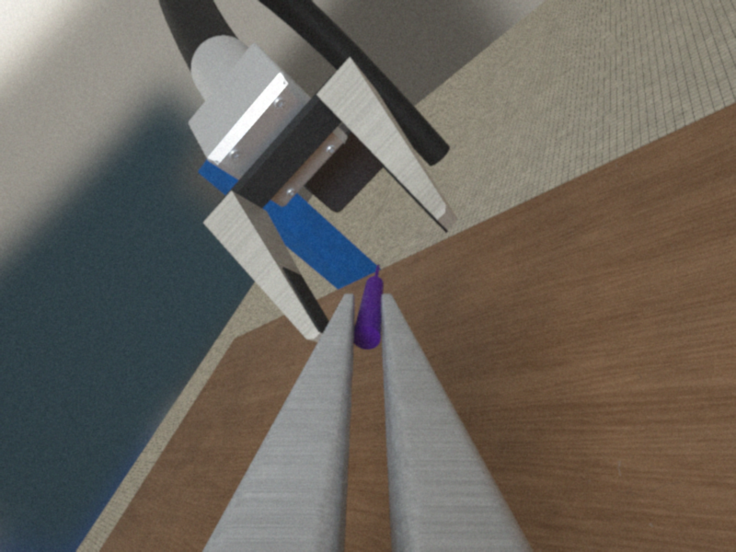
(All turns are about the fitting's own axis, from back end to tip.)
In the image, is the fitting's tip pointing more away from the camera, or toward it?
away
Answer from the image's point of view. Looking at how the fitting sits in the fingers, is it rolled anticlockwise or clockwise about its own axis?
clockwise
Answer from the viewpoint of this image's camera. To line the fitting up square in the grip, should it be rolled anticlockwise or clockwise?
anticlockwise
